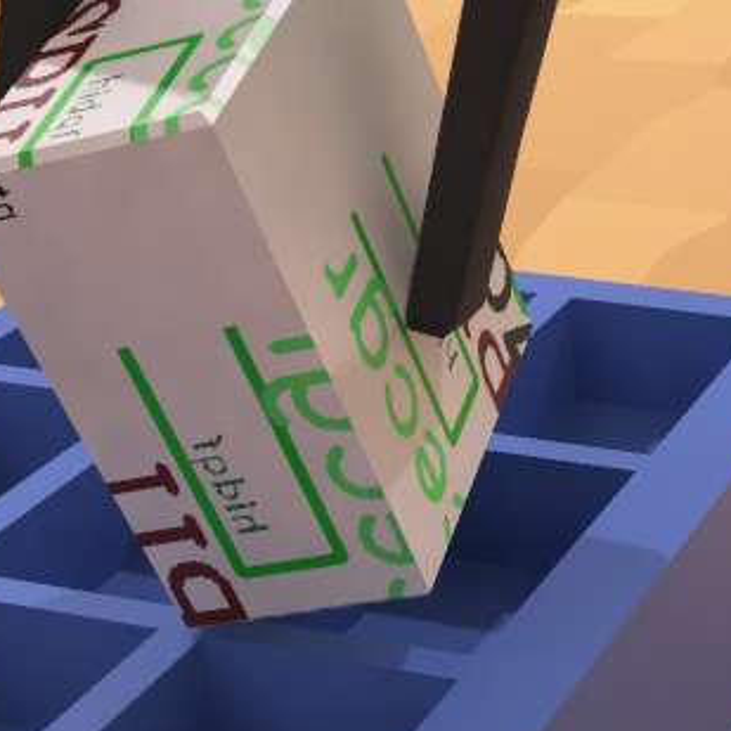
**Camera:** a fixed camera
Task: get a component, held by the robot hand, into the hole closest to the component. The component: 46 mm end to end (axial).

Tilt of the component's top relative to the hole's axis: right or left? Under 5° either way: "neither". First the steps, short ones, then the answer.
Bottom at (372, 476)
30 mm back along its center line: (240, 194)
If it were straight, that would be at (350, 158)
The difference has a component of 111.1 px left
At about 11.62 px/mm, that's 111.1 / 11.62 = 9.6 mm
Its top leans asin(9.6 / 30) = 19° that way, so its bottom points right
So: Left
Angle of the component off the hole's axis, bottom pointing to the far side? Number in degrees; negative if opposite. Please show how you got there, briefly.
If it were straight, the component would be seen about 67° from end-on
It's seen about 61° from end-on
Its top leans 67 - 61 = 6° to the near side, so its bottom points to the far side
So: 6
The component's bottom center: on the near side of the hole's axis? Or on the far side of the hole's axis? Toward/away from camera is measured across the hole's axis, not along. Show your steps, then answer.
Bottom at (372, 476), hole at (444, 538)
Gap along the axis ≈ 7.4 mm
Pushed straight in, it lands at (377, 548)
Its miss has a component of 6.9 px to the near side
Scale that way ≈ 4.42 px/mm
Offset = 6.9 / 4.42 = 1.6 mm
So: Near side
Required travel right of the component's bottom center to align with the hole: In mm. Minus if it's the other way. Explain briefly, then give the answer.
Bottom at (372, 476), hole at (444, 538)
Gap along the axis ≈ 7.4 mm
Pushed straight in, it lands at (377, 548)
Its miss has a component of 67.6 px left
Scale that way ≈ 10.35 px/mm
Offset = 67.6 / 10.35 = 6.5 mm
So: 6.5
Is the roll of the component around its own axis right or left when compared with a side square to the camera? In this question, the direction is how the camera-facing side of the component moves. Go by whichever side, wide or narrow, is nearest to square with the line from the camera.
Left
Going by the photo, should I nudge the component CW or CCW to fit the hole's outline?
Nudge it 7° CW.
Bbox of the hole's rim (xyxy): [226, 440, 636, 657]
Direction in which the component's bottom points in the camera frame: [0.29, 0.70, 0.65]
